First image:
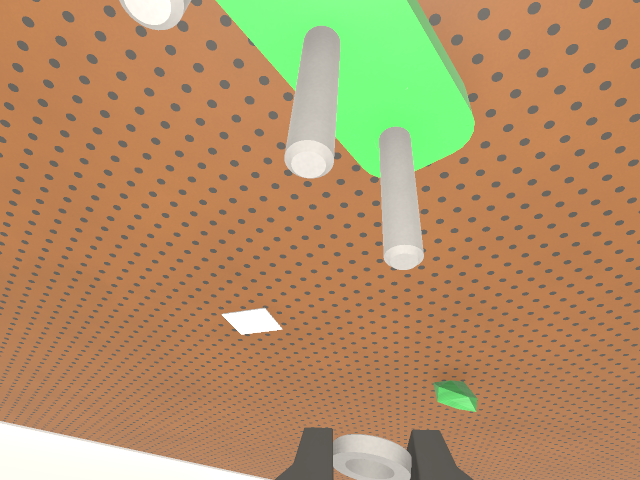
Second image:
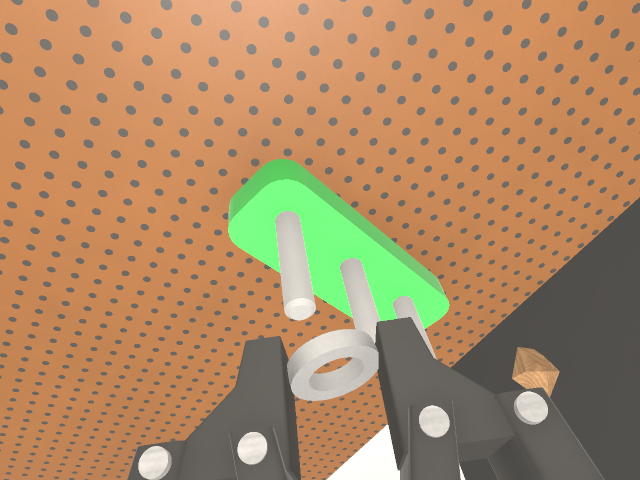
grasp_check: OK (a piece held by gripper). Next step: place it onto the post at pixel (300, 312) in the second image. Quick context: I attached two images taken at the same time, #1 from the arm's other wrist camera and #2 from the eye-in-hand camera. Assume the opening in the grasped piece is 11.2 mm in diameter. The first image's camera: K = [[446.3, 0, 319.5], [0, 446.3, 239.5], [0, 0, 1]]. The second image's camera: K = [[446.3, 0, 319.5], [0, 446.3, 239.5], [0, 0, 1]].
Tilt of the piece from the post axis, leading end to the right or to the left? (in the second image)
Left

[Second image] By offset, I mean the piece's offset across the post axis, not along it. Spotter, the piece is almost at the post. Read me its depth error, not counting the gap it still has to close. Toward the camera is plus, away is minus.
+26 mm

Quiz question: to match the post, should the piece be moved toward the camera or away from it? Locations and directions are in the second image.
Away from it

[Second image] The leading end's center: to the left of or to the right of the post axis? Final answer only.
Right

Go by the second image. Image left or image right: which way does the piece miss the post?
Image right

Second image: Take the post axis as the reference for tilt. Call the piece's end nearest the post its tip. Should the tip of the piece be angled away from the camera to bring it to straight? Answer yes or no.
yes
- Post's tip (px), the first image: (404, 262)
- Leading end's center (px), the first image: (371, 451)
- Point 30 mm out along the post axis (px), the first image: (413, 385)
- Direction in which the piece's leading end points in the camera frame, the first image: [0.21, -0.69, 0.69]
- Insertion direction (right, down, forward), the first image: [0.06, -0.77, 0.63]
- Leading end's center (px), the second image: (330, 357)
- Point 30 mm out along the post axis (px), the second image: (313, 404)
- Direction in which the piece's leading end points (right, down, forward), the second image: [-0.30, -0.66, 0.69]
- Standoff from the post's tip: 36 mm
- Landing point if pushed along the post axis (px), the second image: (308, 243)
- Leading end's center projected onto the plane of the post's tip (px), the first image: (369, 315)

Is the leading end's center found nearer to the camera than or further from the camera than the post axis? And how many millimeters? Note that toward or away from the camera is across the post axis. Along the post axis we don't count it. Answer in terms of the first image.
25 mm further
